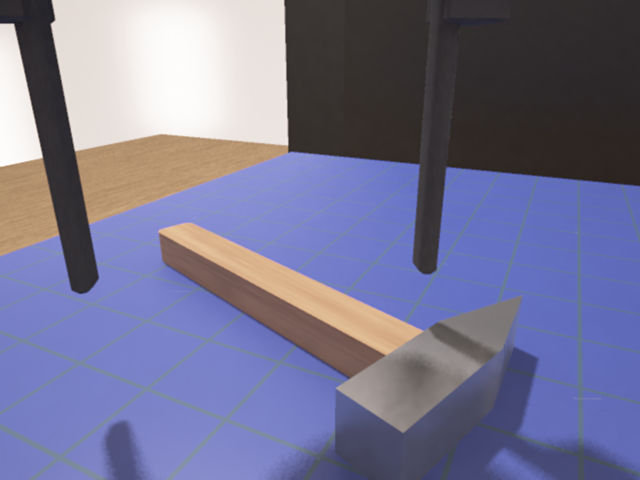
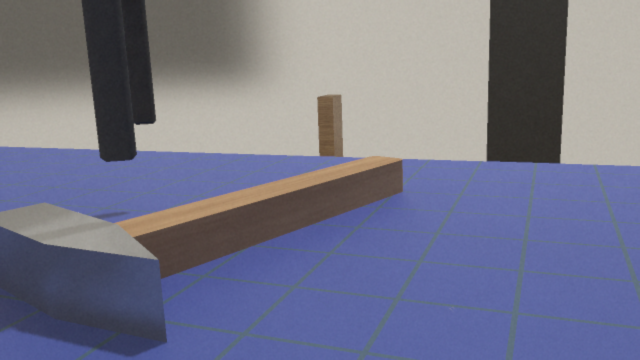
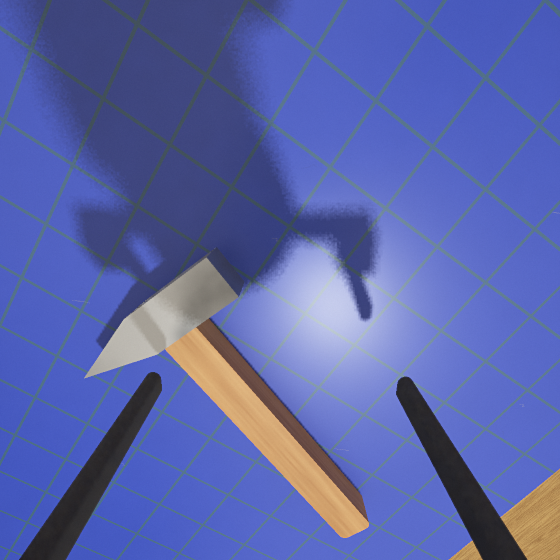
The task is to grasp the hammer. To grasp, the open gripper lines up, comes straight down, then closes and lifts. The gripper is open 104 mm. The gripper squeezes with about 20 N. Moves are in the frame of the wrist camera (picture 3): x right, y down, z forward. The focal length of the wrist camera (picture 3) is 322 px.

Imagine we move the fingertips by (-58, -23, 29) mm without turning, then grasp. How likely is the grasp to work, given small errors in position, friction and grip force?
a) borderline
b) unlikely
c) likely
c

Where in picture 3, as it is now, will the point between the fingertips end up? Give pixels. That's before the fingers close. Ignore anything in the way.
(171, 323)

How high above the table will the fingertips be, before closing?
10 mm

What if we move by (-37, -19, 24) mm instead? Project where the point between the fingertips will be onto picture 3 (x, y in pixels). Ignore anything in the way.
(208, 332)

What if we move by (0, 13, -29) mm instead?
(278, 445)

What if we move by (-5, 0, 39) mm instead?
(270, 361)

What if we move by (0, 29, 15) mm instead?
(279, 433)
